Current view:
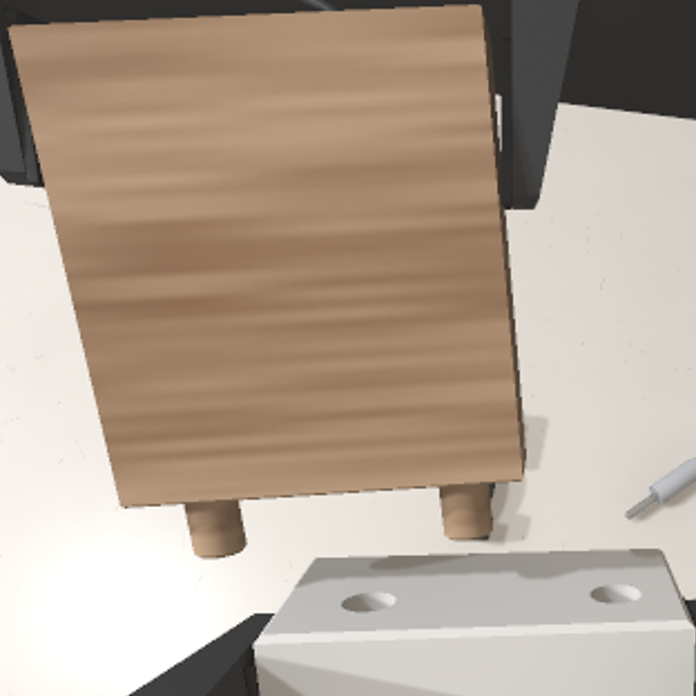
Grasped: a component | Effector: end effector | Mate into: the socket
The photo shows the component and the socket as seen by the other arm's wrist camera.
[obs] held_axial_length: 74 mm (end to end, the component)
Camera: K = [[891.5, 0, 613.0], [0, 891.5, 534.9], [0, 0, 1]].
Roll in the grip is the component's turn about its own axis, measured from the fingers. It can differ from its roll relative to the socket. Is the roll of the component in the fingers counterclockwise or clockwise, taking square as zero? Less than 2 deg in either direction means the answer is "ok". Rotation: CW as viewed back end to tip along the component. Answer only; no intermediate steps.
ok

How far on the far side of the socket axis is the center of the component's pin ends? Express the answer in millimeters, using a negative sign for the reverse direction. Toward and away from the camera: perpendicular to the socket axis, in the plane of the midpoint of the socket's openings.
+7.7

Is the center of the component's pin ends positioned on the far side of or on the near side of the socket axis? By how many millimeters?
7.7 mm to the far side

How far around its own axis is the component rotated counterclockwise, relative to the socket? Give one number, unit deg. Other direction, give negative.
-1

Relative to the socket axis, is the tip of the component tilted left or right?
right

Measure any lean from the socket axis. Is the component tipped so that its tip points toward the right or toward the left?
Its tip points toward the right.

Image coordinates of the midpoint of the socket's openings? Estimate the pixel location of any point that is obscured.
(493, 598)

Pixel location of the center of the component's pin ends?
(345, 543)

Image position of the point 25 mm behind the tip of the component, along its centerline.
(322, 388)

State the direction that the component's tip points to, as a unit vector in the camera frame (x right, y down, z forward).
[0.05, 0.95, 0.31]

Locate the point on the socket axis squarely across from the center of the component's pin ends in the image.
(491, 547)

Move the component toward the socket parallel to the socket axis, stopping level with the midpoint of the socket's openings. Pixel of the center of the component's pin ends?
(350, 592)

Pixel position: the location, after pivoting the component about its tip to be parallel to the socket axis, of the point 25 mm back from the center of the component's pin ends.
(330, 388)
